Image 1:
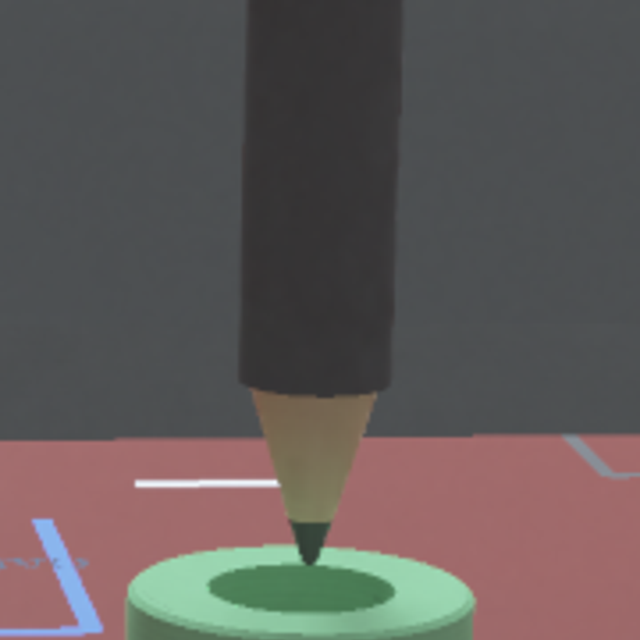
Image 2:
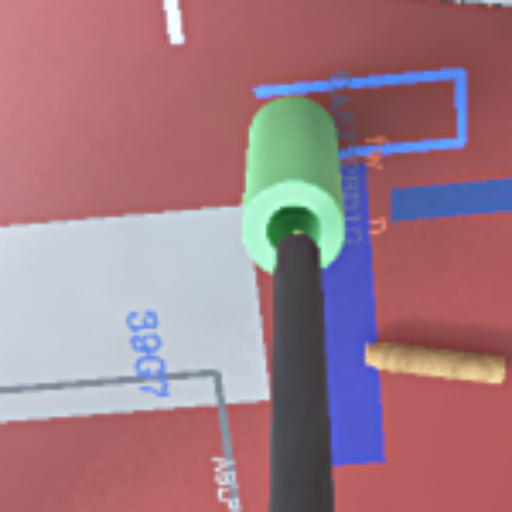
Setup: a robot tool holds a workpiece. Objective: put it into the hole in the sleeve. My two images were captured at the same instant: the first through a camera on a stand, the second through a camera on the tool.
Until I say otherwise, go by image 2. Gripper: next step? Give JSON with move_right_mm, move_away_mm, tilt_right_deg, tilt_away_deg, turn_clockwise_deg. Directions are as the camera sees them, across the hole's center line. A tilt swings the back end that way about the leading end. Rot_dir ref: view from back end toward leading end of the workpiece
{"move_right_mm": -0.8, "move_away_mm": 0.4, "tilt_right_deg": 0, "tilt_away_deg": 0, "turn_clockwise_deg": 0}
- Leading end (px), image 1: (309, 562)
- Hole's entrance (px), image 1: (301, 588)
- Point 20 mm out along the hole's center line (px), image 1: (310, 286)
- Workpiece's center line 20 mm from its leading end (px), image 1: (318, 258)
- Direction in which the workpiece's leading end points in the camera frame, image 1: [-0.04, 0.96, 0.27]
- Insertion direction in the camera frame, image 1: [-0.04, 0.96, 0.27]
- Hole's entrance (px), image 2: (293, 231)
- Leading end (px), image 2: (297, 232)
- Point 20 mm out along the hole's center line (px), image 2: (294, 268)
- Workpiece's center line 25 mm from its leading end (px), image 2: (298, 281)
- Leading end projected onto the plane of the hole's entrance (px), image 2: (297, 229)
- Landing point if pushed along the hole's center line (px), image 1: (308, 591)
